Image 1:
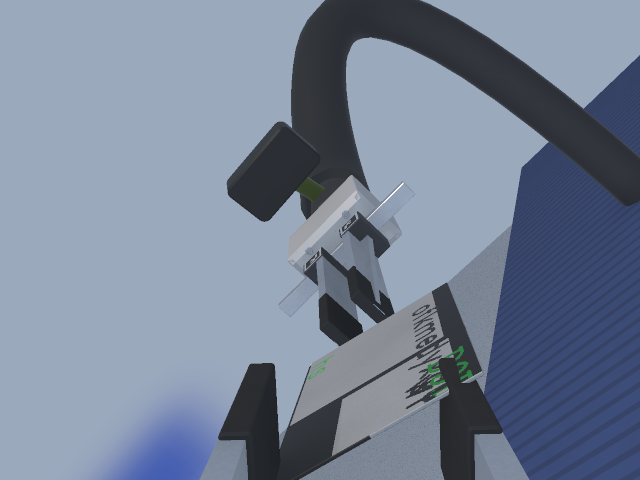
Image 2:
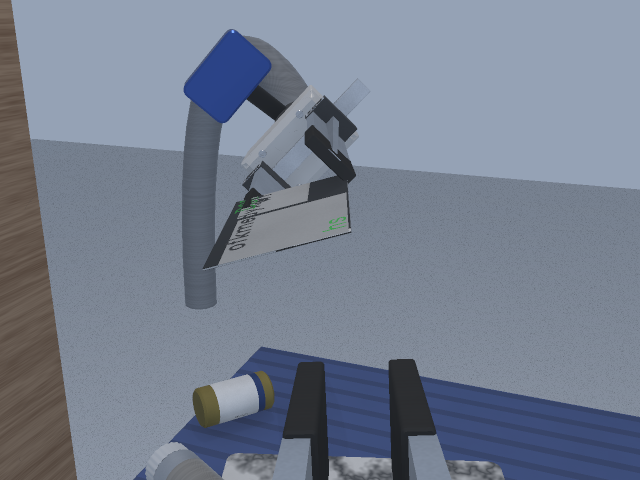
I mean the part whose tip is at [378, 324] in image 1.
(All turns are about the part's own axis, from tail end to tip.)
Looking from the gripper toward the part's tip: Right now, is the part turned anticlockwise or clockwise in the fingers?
anticlockwise
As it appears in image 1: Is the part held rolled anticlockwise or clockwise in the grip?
anticlockwise
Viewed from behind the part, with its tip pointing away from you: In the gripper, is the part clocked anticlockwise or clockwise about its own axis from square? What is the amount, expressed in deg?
anticlockwise, 31°
